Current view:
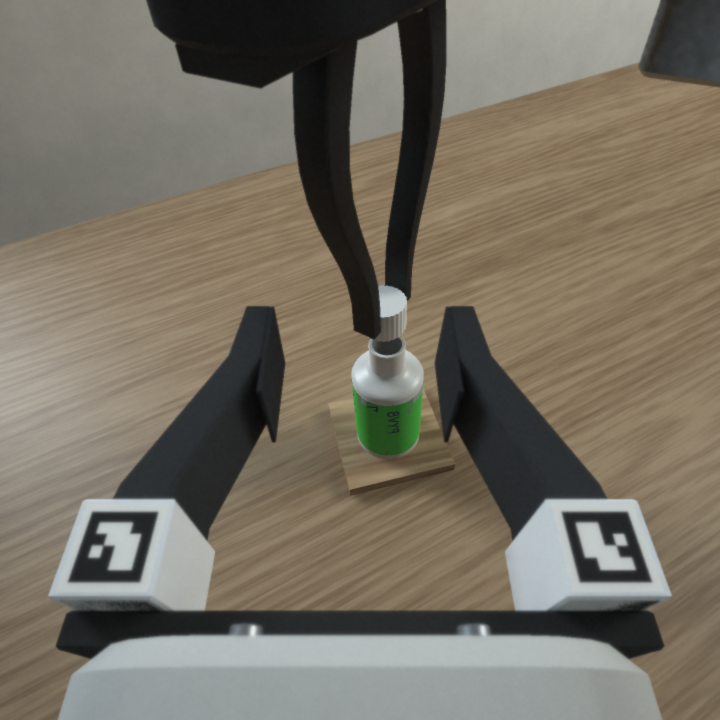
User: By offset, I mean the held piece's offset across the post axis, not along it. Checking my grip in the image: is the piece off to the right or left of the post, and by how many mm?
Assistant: Left, 1.7 mm
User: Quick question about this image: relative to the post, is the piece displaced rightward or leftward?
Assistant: It's displaced leftward.
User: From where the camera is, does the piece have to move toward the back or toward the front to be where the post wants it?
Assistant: front
